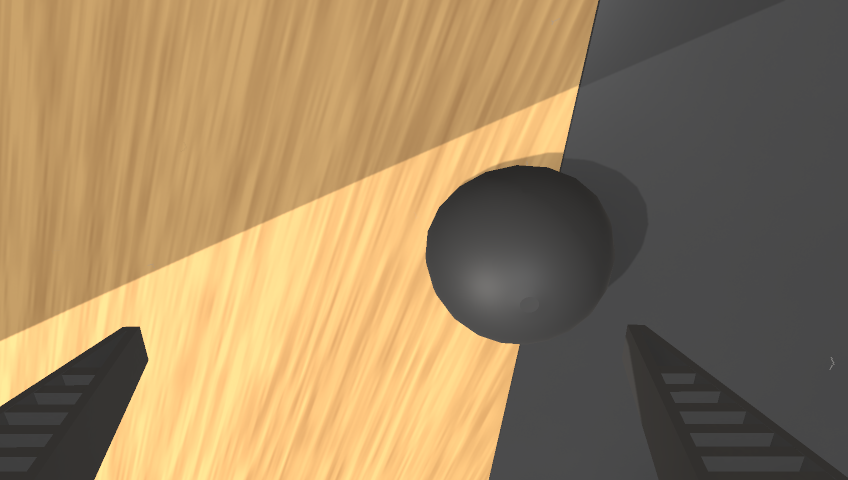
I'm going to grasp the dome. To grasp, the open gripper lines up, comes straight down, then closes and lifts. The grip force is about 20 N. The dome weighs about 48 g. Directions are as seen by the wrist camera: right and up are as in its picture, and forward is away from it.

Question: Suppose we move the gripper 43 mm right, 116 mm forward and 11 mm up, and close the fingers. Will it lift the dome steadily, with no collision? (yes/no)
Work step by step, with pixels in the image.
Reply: Open fingertips: (393, 264) and (653, 263)
Their height above the table: 7 mm
Way in: clear.
The fingers overlap it by 26 mm from their tips.
Width at the pads: 65 mm
Once gripped, the pads press on it about 15° from head-on.
Weight: about 48 g
Center of mass: (522, 269), 1 mm horizontally from the middle of where it's gripped
The pads can hold that.
Answer: yes

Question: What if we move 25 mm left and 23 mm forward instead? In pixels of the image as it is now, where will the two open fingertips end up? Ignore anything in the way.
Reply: (71, 328) and (482, 327)
